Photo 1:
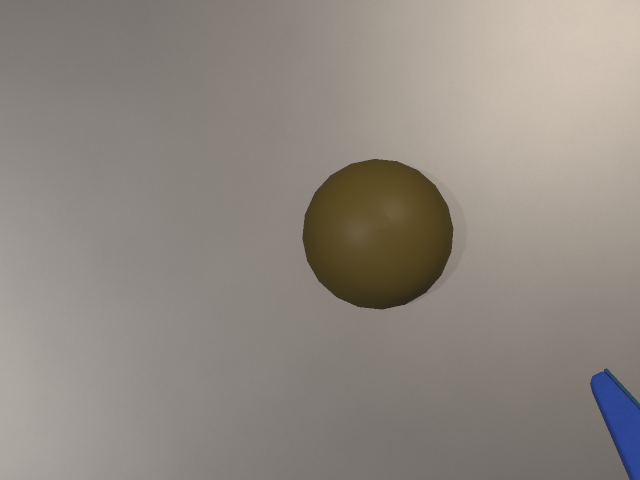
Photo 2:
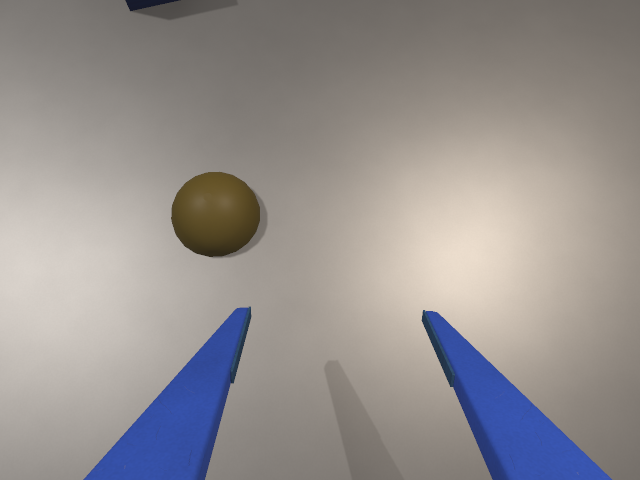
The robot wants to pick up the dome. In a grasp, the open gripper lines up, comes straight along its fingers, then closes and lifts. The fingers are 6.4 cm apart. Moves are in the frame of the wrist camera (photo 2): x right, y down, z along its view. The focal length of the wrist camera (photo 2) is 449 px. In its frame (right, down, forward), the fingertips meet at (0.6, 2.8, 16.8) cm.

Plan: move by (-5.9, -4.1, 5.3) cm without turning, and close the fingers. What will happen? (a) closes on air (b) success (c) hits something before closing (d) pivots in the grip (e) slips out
e

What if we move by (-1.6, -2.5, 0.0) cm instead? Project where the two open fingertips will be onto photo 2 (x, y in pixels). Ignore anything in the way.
(209, 245) and (380, 248)

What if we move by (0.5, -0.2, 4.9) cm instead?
(276, 292) and (408, 295)

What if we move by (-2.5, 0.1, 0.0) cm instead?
(184, 314) and (356, 318)

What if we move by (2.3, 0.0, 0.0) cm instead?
(312, 311) and (482, 315)

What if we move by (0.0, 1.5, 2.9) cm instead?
(261, 336) and (407, 339)

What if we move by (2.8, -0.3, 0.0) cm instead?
(325, 304) and (495, 307)

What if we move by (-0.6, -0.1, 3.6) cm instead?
(251, 296) and (391, 299)
